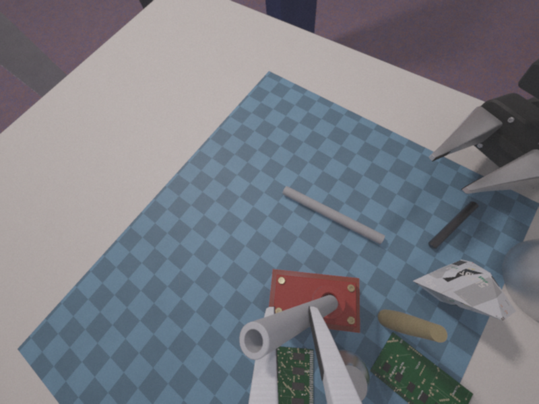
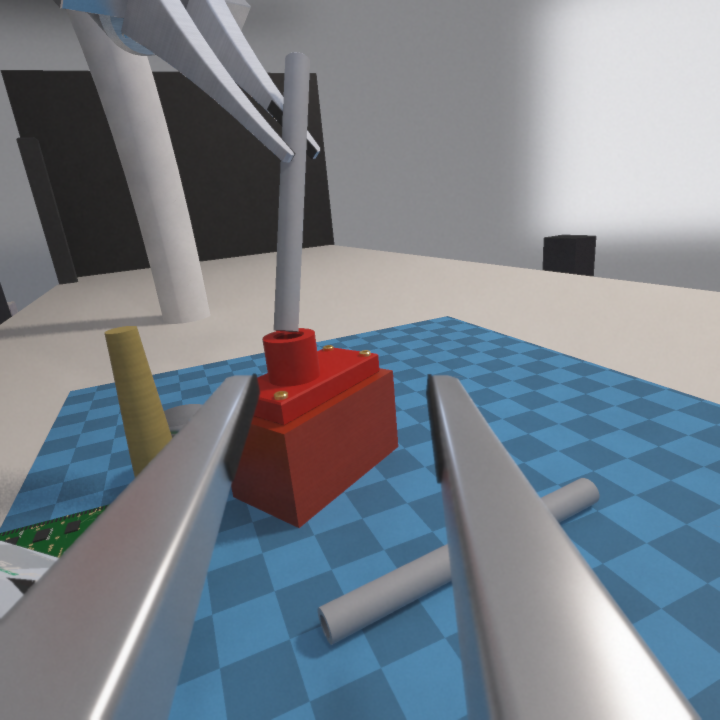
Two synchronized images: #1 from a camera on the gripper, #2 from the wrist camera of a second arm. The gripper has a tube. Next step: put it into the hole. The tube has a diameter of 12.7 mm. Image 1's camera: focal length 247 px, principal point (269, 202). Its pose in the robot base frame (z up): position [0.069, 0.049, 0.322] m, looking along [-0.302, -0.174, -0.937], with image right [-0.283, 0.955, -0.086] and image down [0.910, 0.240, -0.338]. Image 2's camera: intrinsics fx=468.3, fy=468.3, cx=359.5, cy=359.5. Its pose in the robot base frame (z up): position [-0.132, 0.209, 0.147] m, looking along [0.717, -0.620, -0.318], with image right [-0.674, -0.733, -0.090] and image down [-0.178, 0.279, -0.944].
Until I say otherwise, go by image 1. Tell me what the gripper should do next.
Swing the tube's rear end 20 degrees right and 3 degrees toward the top of the picture, pivoting on its tip. Shift the tube 0.5 mm left and 1.0 mm toward the top of the picture. Then guide it straight in.
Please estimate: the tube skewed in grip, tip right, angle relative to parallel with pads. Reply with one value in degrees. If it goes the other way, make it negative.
26
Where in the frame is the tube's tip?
(330, 303)
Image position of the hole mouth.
(329, 301)
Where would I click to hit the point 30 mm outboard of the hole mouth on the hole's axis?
(334, 303)
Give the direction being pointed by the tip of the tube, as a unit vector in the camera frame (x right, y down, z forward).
[0.42, 0.26, 0.87]
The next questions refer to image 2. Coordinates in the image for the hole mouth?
(288, 335)
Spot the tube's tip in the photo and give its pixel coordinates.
(286, 330)
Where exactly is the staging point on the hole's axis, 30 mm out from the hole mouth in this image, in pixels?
(280, 276)
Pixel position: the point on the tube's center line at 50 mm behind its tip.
(290, 233)
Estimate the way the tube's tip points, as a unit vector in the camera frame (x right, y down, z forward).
[-0.04, 1.00, 0.00]
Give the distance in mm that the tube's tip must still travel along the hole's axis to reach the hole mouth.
2.3 mm
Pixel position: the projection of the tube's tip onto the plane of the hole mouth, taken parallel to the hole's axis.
(286, 335)
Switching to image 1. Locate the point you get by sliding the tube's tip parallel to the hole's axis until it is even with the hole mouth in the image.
(330, 302)
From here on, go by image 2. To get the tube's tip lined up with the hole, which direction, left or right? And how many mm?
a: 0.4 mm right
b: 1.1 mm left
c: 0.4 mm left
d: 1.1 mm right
d
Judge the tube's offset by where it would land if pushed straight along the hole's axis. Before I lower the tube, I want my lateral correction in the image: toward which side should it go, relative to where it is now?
The right.
